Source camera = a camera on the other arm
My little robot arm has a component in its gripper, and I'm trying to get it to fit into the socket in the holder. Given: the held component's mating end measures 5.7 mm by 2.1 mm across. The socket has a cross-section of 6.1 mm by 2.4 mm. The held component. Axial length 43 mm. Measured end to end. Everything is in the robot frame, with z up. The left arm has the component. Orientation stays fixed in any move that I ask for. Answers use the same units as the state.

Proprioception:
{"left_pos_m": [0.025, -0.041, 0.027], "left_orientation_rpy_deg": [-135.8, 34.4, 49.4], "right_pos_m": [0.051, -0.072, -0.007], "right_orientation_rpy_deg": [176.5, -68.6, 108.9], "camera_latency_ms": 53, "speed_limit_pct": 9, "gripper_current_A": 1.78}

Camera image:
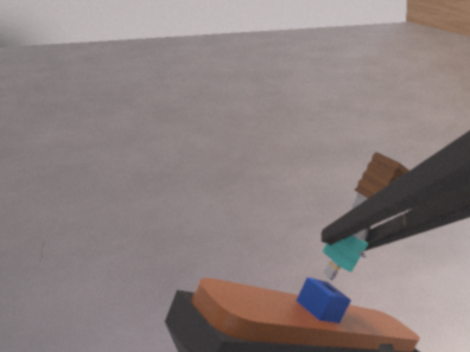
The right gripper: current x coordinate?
0.051 m
